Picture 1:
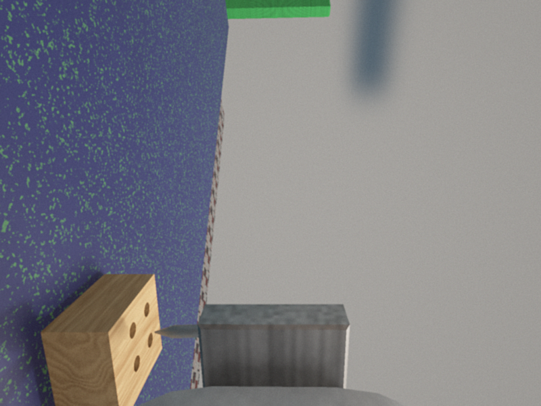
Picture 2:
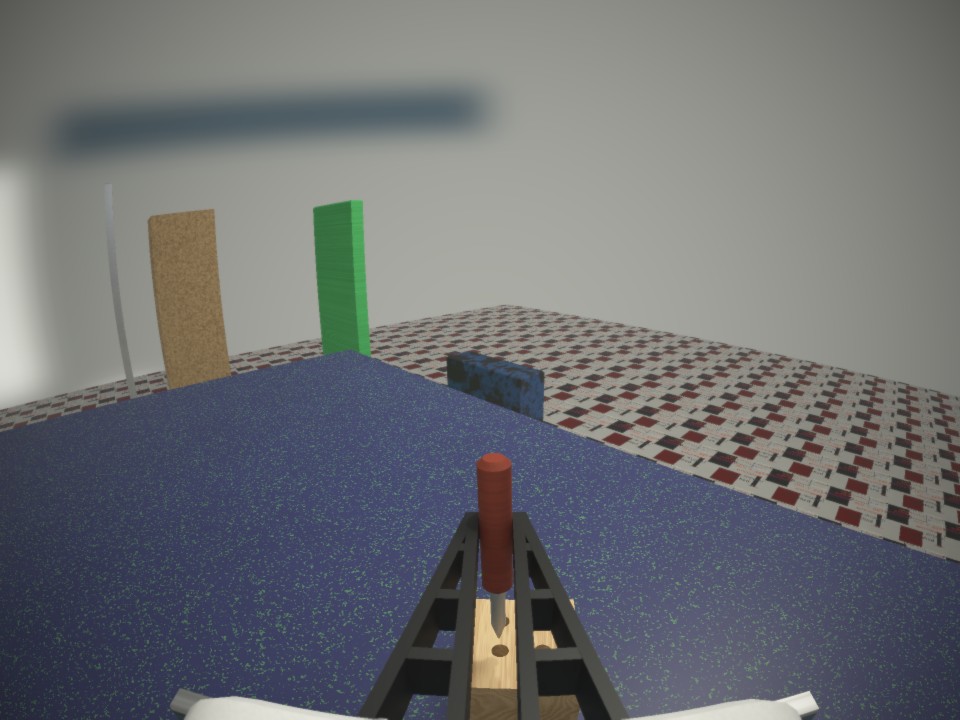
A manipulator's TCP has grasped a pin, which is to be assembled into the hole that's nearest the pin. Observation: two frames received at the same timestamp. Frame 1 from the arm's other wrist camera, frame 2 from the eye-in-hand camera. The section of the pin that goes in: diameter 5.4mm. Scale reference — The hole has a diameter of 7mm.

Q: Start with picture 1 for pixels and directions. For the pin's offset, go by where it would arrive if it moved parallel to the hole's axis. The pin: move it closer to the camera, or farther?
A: Farther
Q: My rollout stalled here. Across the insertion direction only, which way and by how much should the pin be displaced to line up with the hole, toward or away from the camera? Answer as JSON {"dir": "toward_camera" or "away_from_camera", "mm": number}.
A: {"dir": "away_from_camera", "mm": 1.8}
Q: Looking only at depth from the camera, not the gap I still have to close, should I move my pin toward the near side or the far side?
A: Toward the far side.
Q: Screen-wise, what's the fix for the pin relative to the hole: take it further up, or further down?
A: Take it further up on the screen.
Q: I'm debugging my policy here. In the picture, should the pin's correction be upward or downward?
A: Upward
